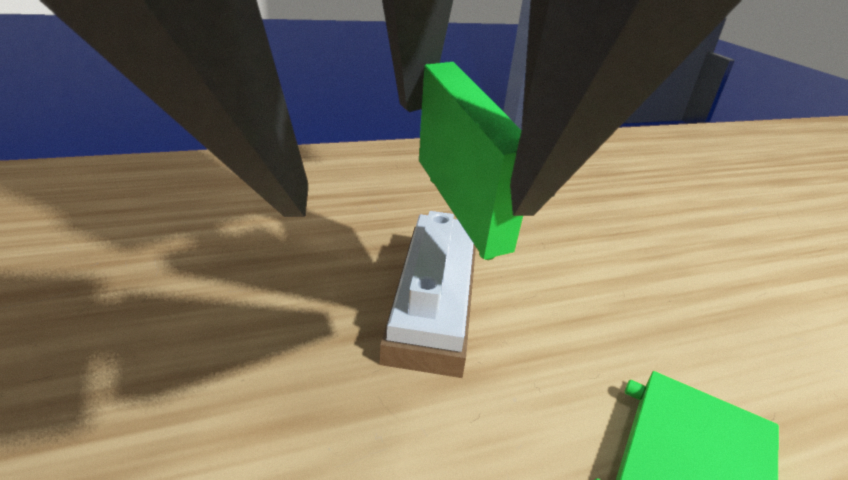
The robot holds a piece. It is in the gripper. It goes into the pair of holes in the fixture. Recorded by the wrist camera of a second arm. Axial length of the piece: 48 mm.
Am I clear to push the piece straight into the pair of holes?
No. Tilt the piece's tail end 8 degrees away from the viewer, pivoting on its leading end. Turn it 29 degrees clockwise, as seen from its tail end. Move the piece 8 mm to the left and 1 mm away from the viewer. Then slide it straight in.
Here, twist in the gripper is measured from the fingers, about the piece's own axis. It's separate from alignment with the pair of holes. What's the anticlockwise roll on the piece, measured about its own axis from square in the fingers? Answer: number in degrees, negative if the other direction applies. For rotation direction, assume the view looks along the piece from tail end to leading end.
-13
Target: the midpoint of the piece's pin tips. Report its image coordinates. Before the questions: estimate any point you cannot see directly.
[459, 215]
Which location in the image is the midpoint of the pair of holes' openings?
[434, 247]
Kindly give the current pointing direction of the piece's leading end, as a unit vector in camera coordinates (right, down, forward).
[-0.06, 0.74, 0.67]
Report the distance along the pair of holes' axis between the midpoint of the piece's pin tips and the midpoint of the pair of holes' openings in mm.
17 mm
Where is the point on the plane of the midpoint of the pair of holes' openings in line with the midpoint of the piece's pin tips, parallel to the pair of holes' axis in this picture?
[454, 251]
